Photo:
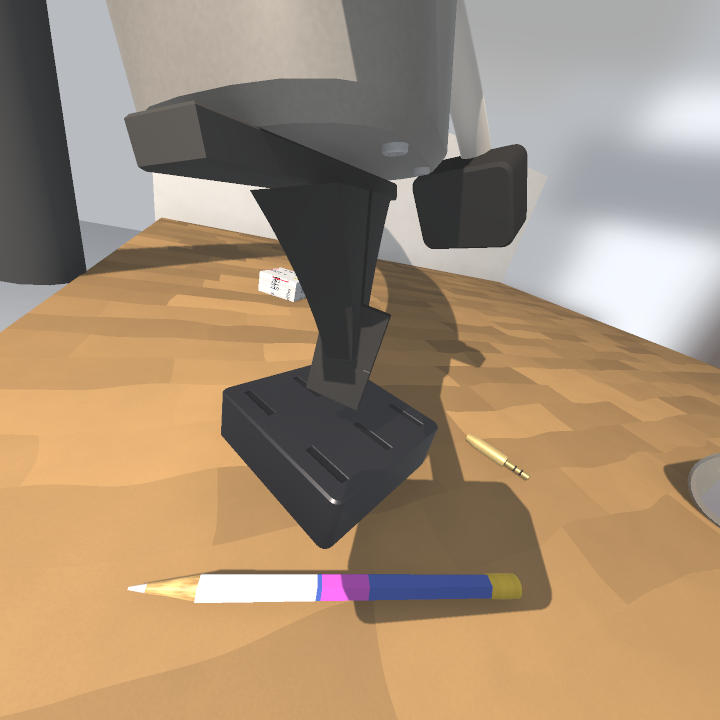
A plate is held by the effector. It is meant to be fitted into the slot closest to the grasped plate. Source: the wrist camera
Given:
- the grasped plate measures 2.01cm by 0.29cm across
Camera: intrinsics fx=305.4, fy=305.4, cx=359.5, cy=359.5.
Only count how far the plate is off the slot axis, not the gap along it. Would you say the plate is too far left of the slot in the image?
Yes
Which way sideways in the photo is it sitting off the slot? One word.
left
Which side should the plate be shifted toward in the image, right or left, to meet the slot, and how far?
Right, 3.5 mm
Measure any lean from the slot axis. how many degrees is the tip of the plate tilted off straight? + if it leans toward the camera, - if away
-4°
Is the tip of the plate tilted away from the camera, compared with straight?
Yes
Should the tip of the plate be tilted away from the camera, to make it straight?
No
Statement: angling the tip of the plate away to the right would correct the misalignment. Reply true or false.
true
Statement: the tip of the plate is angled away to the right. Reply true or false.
false
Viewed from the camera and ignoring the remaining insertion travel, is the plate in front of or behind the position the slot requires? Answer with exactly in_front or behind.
behind
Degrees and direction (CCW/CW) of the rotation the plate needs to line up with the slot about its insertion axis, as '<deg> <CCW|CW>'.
23 CW
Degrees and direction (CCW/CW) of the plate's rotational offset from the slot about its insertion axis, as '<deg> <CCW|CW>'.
23 CCW
